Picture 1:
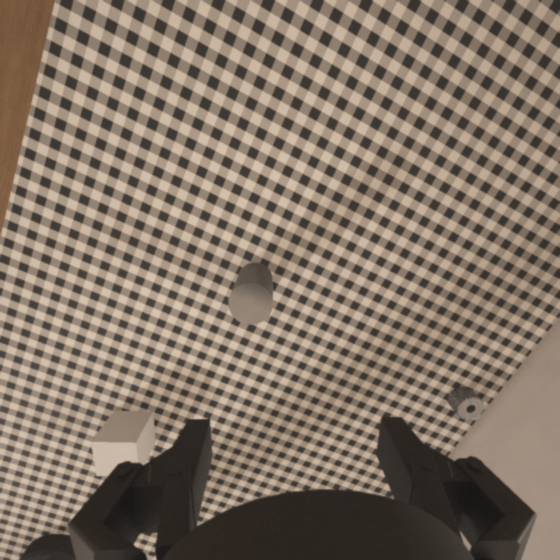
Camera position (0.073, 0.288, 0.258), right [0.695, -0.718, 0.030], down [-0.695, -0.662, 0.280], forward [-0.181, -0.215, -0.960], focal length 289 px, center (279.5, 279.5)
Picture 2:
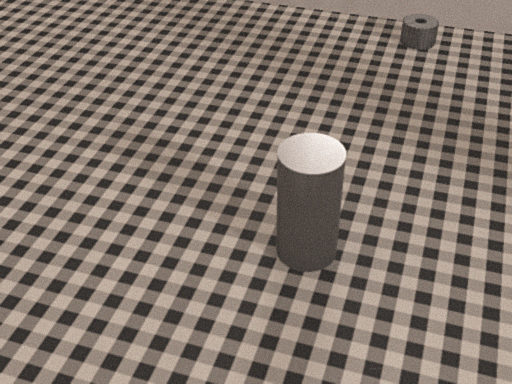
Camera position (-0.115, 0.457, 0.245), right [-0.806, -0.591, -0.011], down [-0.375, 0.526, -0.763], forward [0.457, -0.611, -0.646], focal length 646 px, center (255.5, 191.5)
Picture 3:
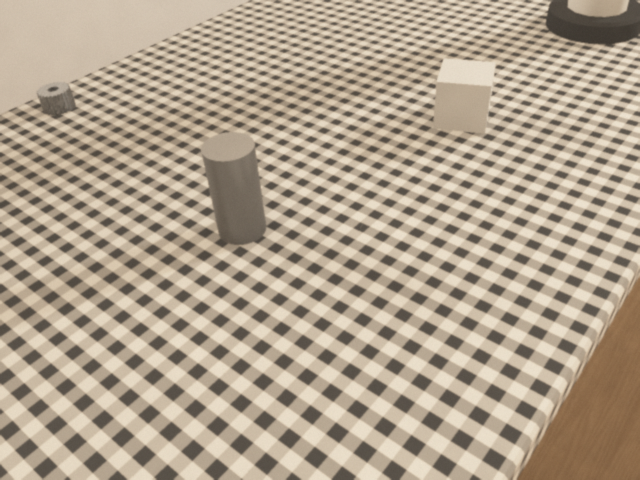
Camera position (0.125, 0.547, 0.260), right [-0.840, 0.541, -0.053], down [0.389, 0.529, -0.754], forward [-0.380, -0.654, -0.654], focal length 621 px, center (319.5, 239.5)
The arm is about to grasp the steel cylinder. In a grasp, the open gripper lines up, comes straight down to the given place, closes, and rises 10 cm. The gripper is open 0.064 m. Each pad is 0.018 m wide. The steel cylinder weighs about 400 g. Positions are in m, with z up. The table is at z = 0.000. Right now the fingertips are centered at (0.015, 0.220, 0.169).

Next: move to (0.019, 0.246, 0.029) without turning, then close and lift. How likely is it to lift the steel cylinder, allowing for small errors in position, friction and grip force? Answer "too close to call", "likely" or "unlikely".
likely

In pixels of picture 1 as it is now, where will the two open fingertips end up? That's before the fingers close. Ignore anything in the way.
(223, 281) and (301, 281)

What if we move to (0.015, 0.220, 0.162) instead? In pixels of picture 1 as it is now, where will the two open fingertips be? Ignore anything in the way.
(215, 424) and (372, 422)

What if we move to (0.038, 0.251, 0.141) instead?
(203, 317) and (348, 317)

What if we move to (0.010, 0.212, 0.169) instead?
(218, 458) and (381, 456)

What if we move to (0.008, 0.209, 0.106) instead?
(238, 371) and (343, 370)
